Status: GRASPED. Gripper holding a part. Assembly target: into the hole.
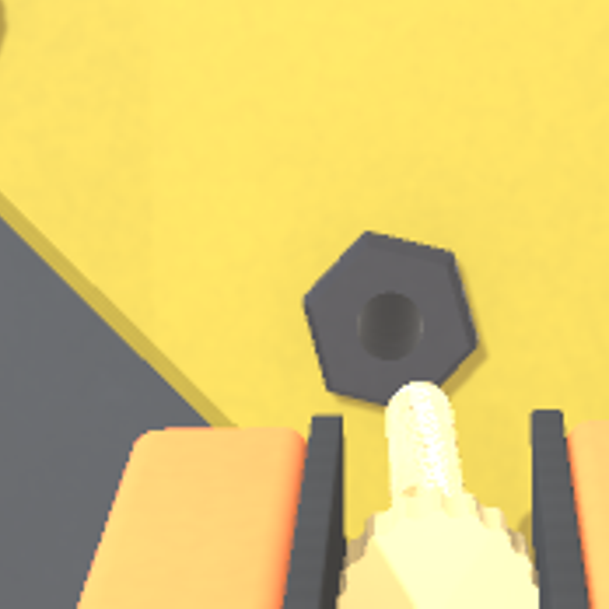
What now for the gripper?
Swing the part's rear end 2 deg left, pivoting on its leading end. Move the part 2 mm left and 1 mm toward the camera. Then slide it straight in.
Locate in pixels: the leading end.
[419, 414]
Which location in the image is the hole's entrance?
[389, 326]
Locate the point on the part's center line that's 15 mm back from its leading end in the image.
[432, 544]
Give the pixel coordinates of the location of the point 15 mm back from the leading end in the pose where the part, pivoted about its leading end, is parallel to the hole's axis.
[416, 546]
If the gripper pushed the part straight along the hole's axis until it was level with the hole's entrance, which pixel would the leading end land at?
[421, 357]
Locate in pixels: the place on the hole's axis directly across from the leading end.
[385, 381]
